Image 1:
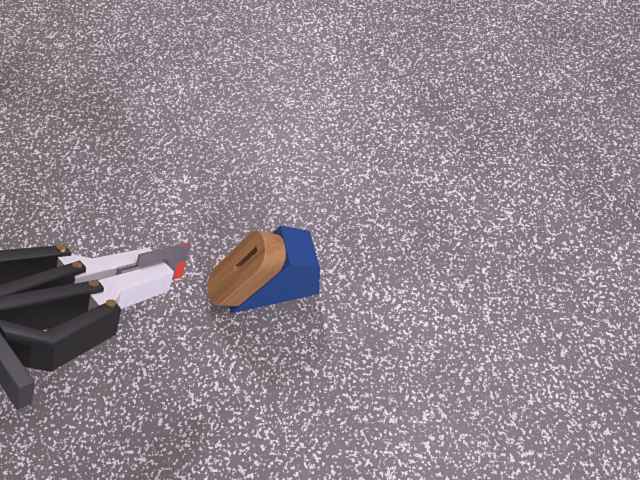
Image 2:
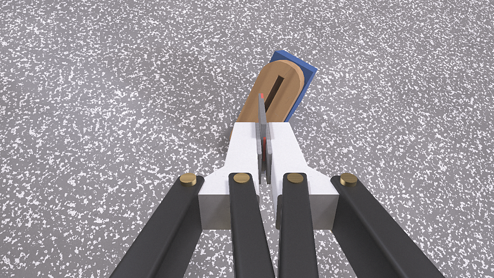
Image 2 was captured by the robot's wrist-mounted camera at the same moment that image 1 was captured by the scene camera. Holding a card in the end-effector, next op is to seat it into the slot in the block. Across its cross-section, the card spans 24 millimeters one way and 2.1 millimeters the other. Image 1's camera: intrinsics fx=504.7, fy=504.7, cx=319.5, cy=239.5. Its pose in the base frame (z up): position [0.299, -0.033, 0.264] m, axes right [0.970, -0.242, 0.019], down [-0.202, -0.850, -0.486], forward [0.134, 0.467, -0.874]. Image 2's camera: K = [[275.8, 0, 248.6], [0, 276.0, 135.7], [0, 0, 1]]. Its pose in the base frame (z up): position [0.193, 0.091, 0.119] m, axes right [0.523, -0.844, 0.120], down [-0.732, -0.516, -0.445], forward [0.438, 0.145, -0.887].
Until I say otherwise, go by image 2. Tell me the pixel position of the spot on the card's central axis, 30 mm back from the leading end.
(262, 149)

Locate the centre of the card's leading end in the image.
(260, 116)

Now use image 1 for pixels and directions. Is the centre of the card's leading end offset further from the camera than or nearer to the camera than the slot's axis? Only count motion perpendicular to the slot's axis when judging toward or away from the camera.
Nearer

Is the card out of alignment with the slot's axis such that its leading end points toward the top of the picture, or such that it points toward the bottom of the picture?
Up

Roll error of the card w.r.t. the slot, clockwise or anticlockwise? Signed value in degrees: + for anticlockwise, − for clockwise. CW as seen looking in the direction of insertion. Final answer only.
24

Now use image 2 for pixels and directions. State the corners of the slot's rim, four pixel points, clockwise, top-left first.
(278, 75), (283, 78), (265, 114), (259, 111)

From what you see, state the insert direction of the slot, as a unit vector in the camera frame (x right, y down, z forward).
[0.34, -0.30, 0.89]

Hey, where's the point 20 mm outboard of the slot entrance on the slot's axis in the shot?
(262, 101)

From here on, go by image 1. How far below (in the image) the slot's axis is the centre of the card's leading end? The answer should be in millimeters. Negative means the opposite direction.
5.4

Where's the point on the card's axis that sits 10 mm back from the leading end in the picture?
(170, 263)

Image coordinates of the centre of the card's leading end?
(185, 259)

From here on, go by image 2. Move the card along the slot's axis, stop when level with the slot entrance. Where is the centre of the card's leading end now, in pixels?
(280, 100)

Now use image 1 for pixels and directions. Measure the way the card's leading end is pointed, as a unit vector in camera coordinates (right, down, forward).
[0.61, -0.20, 0.77]

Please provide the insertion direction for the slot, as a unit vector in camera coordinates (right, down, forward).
[0.75, 0.14, 0.64]

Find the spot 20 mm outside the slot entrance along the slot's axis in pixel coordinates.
(217, 254)

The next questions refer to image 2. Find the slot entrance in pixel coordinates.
(271, 95)

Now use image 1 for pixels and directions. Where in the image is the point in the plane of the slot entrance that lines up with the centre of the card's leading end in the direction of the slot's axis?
(247, 267)

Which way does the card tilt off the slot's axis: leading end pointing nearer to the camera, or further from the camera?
Further

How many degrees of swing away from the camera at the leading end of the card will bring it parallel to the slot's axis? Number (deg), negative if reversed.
-12

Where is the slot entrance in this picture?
(245, 258)

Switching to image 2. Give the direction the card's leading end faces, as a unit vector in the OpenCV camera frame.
[0.00, -0.48, 0.88]
